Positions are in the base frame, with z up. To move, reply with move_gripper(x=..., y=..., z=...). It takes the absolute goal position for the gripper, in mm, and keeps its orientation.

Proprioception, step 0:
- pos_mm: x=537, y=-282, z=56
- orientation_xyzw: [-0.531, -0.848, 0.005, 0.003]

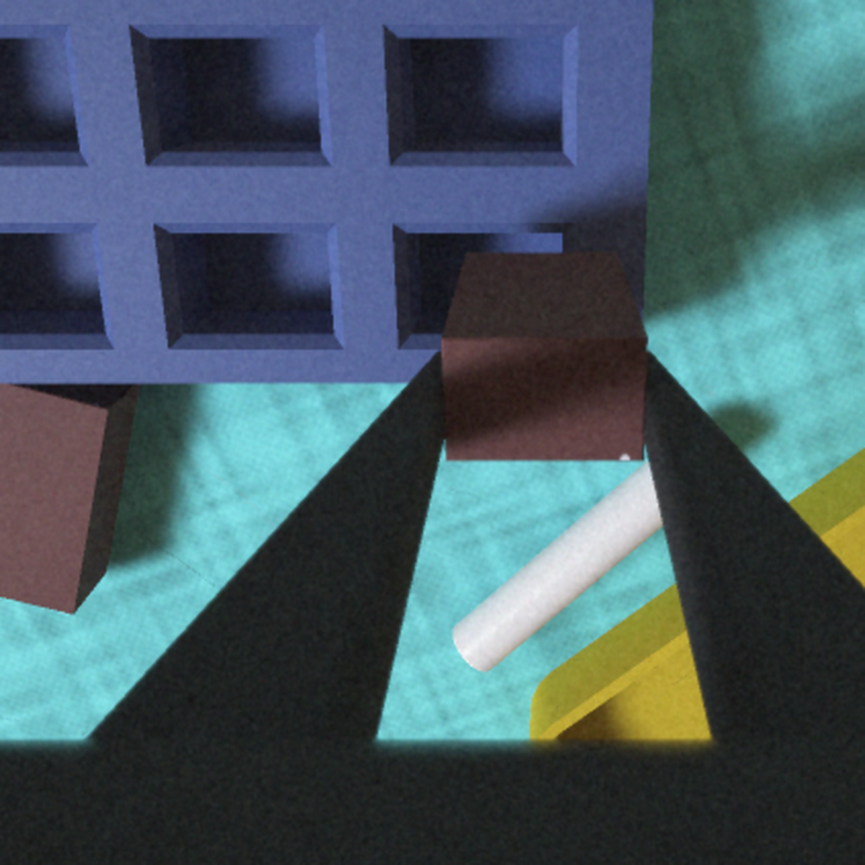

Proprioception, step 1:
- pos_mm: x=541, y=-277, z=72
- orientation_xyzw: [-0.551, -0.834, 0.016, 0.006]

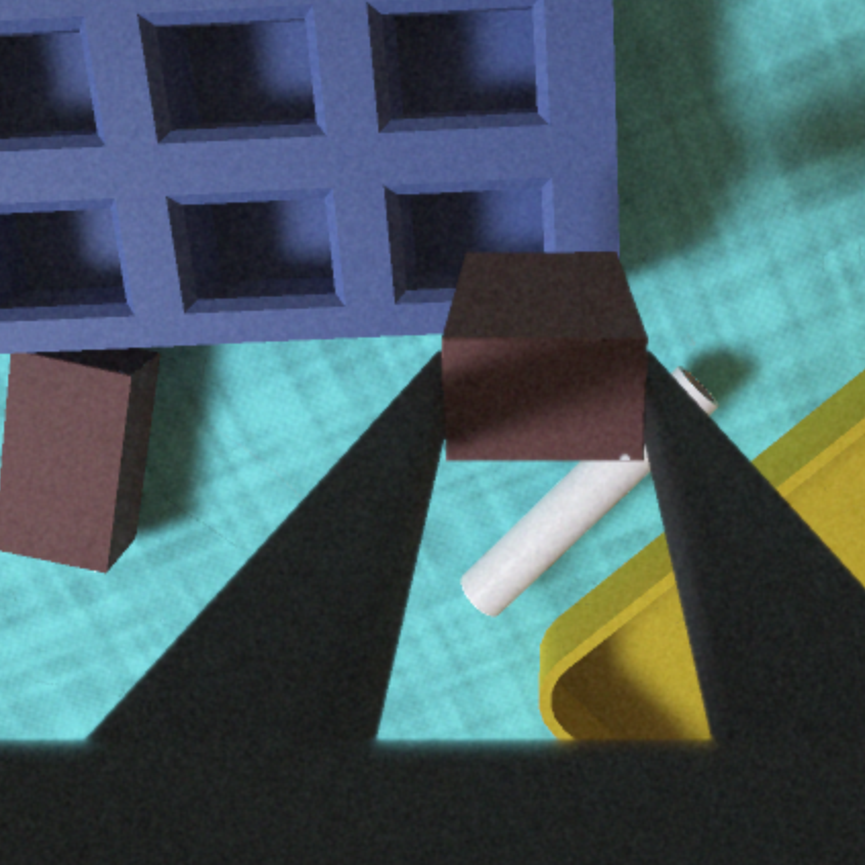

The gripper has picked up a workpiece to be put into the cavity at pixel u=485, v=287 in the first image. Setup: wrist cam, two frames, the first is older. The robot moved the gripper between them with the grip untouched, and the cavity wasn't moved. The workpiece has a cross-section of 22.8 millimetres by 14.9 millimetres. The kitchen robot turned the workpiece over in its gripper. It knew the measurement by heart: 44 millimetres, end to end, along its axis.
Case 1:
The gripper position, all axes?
x=541, y=-277, z=72
